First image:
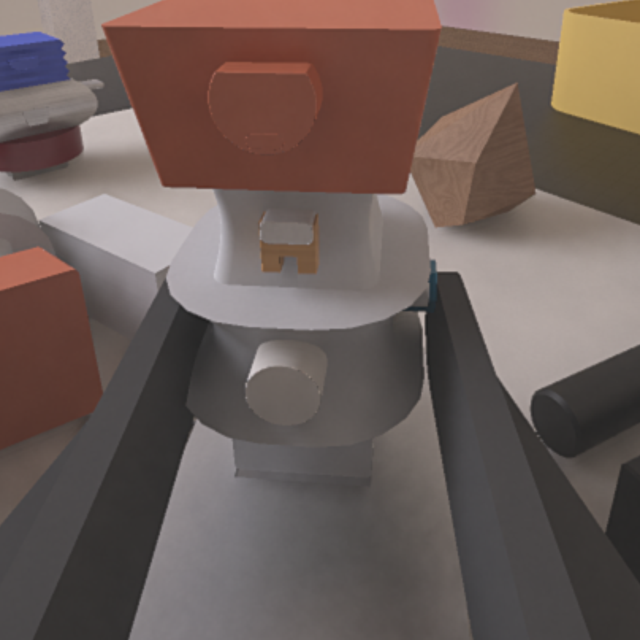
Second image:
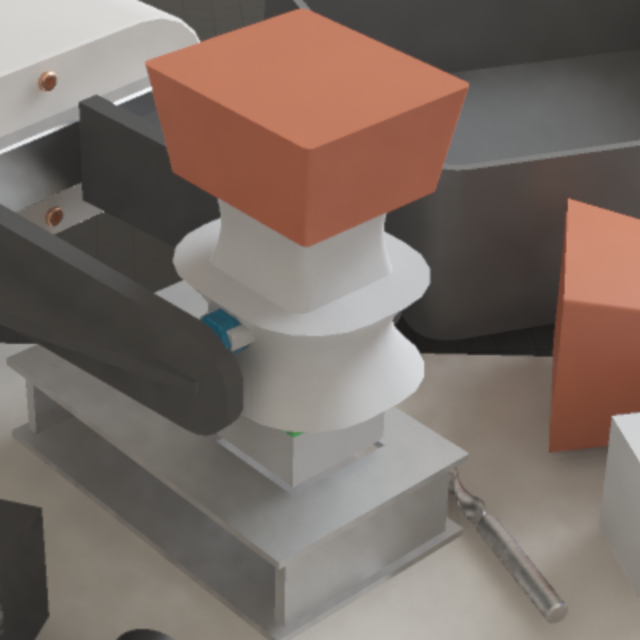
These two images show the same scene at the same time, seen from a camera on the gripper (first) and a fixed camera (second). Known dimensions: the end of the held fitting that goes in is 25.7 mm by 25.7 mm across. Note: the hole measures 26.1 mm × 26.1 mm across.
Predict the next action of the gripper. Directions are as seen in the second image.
It's lined up and straight, so slide it straight in.
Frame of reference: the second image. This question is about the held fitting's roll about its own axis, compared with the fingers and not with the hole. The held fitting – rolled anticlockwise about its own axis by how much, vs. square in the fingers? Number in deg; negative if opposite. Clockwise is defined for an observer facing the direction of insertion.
-5
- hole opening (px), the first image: (311, 429)
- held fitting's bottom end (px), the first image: (311, 425)
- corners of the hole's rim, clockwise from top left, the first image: (262, 382), (376, 389), (370, 486), (234, 476)
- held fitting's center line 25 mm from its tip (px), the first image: (308, 324)
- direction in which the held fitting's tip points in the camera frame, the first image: [0.01, 0.91, 0.41]
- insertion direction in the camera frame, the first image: [0.00, 0.91, 0.41]
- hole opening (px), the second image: (297, 441)
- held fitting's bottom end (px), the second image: (297, 436)
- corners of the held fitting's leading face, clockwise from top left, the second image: (215, 433), (301, 390), (378, 440), (292, 487)
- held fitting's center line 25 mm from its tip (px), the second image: (299, 338)
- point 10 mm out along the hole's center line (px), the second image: (298, 402)
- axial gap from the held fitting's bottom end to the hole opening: 1.2 mm
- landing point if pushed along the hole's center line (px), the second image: (297, 441)
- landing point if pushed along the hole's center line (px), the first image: (311, 429)
